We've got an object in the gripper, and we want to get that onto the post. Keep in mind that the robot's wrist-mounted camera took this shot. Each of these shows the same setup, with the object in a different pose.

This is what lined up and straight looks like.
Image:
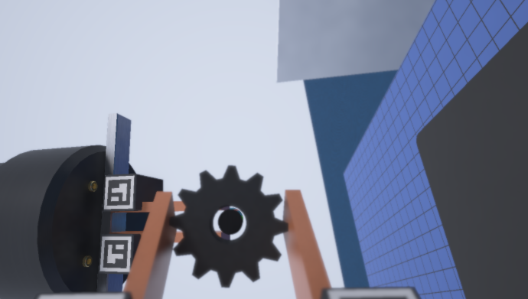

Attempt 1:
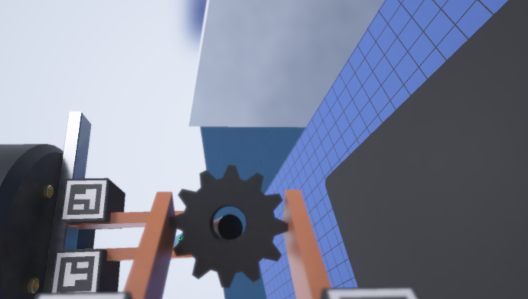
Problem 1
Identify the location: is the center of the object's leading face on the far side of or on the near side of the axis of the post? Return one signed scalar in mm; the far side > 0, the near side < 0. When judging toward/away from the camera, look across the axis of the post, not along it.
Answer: -3.6

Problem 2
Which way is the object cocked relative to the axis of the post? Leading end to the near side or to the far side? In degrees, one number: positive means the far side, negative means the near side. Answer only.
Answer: 21.1
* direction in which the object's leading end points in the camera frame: [-0.01, 0.20, 0.98]
